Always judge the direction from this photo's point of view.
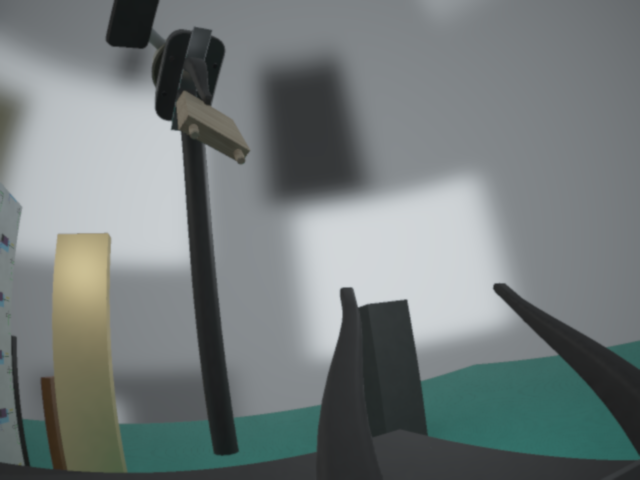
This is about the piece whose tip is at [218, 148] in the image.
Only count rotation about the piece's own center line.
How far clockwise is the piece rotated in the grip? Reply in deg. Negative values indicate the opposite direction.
22
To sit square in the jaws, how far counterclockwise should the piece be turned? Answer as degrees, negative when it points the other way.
22
